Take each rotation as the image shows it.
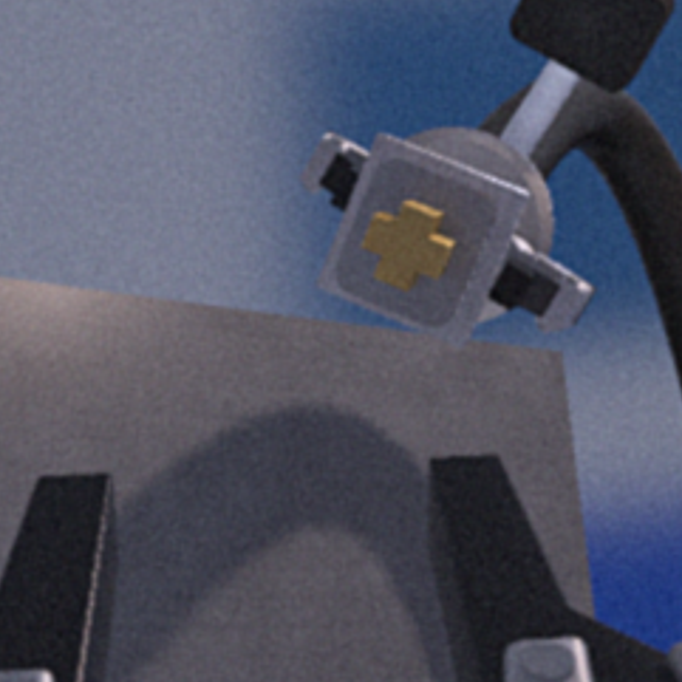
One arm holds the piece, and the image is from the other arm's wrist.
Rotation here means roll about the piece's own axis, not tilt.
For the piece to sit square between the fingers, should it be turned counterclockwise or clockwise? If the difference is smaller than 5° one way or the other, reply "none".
clockwise
